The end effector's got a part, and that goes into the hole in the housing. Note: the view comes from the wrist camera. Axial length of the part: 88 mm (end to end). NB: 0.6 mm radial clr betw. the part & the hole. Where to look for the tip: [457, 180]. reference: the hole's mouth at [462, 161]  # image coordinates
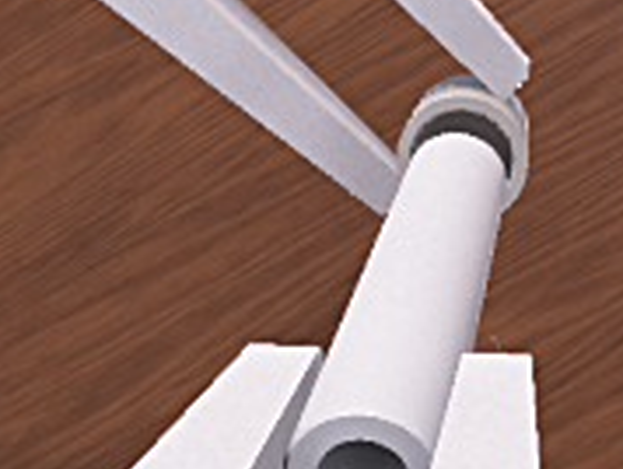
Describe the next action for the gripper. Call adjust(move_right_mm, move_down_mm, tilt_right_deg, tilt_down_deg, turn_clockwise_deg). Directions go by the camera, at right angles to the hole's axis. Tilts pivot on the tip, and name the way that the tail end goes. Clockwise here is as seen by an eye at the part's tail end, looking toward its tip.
adjust(0.0, -0.5, 2, -6, 0)
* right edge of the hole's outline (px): [512, 160]
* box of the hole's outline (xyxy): [411, 111, 512, 210]
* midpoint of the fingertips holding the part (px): [394, 382]
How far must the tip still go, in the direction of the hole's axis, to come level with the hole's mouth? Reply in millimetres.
Unclear from nearly end-on: about 0 to 17 mm. A side view would settle it.
